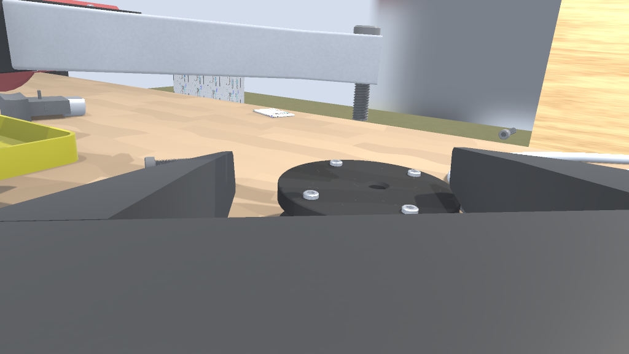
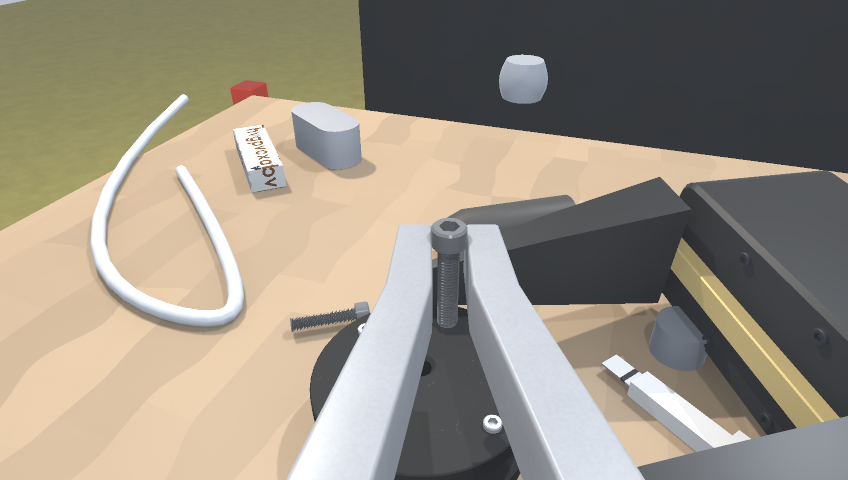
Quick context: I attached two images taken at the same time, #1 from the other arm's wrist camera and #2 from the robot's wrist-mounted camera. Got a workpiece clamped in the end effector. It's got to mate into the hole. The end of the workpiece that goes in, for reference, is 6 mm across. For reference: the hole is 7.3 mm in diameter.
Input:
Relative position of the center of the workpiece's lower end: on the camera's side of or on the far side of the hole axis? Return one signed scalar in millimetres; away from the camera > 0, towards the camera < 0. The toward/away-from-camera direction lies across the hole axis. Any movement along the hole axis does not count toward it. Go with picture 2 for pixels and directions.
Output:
-9.1
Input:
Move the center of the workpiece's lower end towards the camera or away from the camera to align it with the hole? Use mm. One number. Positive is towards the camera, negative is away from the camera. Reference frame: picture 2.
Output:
-9.1
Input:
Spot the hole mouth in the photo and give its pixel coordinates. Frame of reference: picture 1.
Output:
(377, 185)
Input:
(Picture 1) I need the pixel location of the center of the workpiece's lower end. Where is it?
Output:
(359, 119)
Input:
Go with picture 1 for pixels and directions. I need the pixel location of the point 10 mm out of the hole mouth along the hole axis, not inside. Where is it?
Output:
(380, 161)
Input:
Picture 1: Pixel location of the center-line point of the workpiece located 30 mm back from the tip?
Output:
(366, 33)
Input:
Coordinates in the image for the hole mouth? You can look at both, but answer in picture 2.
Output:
(420, 365)
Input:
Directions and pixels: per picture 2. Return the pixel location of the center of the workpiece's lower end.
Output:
(447, 321)
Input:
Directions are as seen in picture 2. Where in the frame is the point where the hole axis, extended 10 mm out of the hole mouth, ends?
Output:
(420, 342)
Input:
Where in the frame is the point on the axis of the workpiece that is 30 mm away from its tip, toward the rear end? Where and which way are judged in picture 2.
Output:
(449, 234)
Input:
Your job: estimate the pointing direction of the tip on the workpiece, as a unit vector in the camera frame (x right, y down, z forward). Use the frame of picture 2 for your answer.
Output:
[0.00, 0.83, 0.56]
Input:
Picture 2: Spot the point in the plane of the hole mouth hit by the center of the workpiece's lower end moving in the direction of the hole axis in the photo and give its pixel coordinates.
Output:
(445, 386)
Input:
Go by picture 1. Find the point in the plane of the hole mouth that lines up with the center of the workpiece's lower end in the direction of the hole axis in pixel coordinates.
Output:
(353, 189)
